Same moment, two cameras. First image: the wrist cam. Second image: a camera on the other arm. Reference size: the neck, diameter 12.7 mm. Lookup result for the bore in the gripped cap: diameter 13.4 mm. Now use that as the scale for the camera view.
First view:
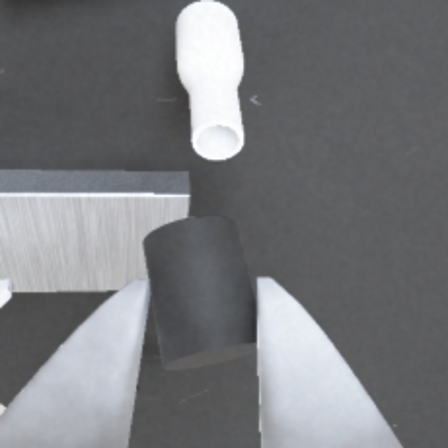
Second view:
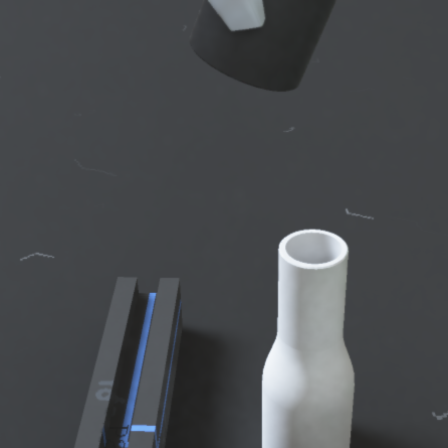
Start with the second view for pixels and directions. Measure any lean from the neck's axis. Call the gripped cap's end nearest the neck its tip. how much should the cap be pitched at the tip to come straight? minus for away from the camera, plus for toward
-4°
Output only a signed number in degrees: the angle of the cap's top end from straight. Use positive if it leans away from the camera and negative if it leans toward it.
4
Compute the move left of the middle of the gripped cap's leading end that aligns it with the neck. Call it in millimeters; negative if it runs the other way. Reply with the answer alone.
-12.0
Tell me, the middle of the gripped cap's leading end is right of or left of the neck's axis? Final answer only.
Left
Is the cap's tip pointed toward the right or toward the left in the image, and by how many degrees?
Toward the left, 22°
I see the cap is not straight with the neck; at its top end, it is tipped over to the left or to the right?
It is tipped to the right.
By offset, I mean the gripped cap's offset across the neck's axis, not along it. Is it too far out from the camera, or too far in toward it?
Too far in toward the camera, 5.4 mm.
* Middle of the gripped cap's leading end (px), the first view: [190, 234]
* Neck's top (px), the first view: [218, 141]
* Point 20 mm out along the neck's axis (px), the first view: [224, 200]
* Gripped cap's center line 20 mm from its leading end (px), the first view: [211, 338]
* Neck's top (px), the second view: [313, 247]
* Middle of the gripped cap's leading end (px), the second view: [244, 62]
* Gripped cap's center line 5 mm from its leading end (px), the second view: [256, 32]
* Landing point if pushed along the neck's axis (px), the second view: [246, 263]
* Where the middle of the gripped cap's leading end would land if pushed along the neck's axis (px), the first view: [184, 108]
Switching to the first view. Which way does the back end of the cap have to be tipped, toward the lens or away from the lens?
Toward the lens
